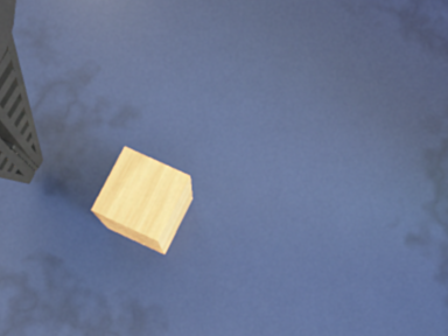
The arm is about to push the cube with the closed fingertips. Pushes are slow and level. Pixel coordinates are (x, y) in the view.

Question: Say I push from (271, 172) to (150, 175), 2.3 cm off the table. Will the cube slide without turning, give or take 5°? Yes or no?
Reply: No
